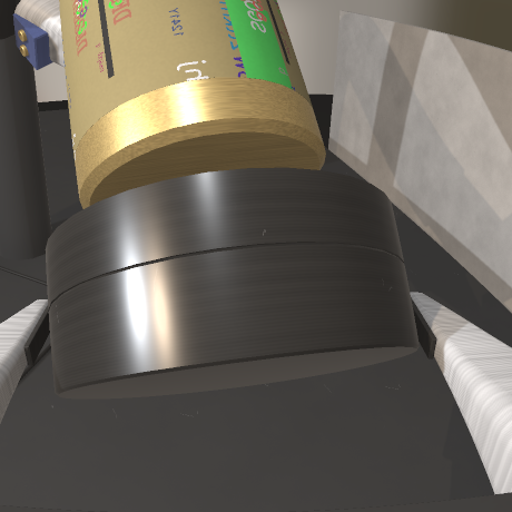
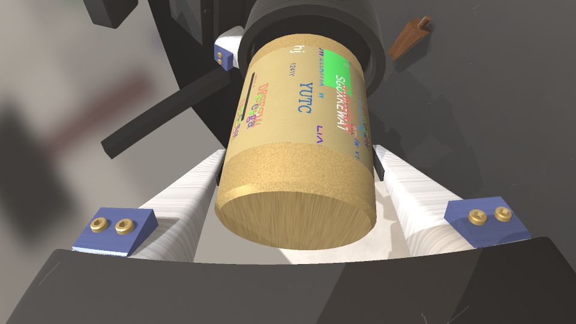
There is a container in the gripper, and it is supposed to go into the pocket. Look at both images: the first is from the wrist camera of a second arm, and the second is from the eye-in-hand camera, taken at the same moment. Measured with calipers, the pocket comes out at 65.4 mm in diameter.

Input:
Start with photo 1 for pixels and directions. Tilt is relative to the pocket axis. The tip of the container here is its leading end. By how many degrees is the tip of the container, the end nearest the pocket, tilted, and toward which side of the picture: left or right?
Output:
4° to the right
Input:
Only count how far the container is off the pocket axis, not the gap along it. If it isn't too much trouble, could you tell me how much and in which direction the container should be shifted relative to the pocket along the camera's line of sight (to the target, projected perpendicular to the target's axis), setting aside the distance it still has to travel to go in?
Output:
2.8 mm away from the camera
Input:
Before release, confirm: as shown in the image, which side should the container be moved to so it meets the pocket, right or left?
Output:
Right
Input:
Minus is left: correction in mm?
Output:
1.8 mm
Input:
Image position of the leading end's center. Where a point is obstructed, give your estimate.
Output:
[206, 191]
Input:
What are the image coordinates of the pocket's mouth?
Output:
[220, 242]
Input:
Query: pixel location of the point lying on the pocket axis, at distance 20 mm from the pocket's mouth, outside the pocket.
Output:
[210, 164]
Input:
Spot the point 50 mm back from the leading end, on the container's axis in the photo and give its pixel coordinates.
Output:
[170, 27]
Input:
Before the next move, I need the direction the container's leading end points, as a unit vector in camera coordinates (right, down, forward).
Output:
[0.19, 0.96, -0.21]
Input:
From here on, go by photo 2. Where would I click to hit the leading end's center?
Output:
[305, 80]
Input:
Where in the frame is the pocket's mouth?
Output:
[311, 67]
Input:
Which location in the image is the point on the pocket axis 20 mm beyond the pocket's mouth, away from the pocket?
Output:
[308, 95]
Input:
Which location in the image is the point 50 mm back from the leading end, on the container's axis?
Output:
[299, 163]
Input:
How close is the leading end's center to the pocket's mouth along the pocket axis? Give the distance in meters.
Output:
0.0120 m
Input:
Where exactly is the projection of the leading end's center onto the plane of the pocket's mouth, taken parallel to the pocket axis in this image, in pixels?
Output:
[306, 64]
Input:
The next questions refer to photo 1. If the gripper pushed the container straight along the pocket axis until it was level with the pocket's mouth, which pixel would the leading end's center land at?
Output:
[212, 240]
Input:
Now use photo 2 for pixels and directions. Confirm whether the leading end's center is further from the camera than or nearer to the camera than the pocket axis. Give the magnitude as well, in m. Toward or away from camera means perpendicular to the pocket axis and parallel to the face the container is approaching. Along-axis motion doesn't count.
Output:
nearer, 0.0023 m
